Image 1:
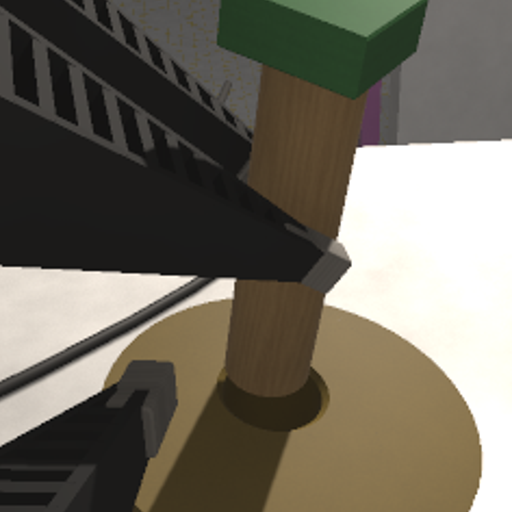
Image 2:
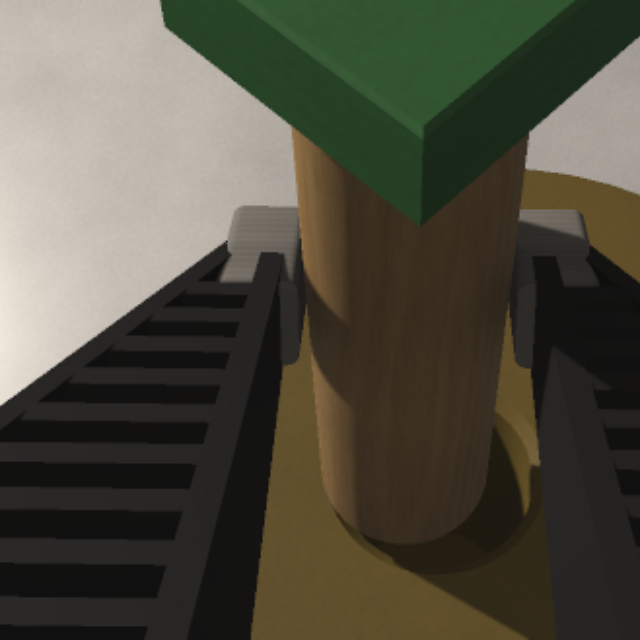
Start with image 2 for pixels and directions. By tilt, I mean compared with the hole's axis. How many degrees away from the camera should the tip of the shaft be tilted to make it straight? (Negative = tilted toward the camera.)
-2°
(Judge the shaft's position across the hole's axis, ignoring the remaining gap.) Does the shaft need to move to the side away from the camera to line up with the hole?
Yes
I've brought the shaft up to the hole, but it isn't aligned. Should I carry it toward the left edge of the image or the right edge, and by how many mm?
The right edge, 3.8 mm
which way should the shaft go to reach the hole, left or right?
right
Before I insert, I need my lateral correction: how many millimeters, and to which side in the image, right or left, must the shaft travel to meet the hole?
3.8 mm, right
